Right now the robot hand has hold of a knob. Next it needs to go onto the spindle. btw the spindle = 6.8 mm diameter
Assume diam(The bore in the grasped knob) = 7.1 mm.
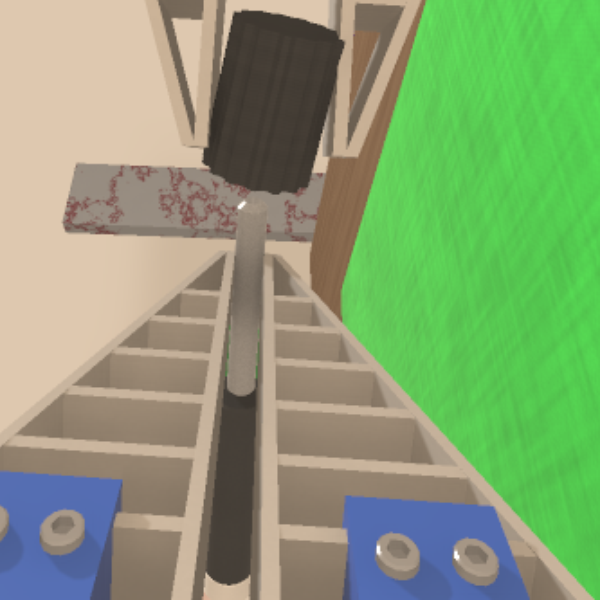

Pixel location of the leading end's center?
(256, 168)

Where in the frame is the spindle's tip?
(253, 200)

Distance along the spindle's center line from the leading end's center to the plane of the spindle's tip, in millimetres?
26.0 mm

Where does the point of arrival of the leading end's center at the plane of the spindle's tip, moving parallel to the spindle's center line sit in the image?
(245, 316)

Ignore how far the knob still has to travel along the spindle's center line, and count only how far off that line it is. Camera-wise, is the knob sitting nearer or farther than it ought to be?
nearer

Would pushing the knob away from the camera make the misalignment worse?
No

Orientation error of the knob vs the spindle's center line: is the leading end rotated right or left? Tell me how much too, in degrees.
Left, 8.8 degrees

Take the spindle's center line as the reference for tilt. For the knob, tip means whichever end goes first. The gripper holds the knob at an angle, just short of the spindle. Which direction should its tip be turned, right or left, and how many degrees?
Right, 8.8 degrees

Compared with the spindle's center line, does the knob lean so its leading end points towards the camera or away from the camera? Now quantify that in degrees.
Towards, 0.2 degrees
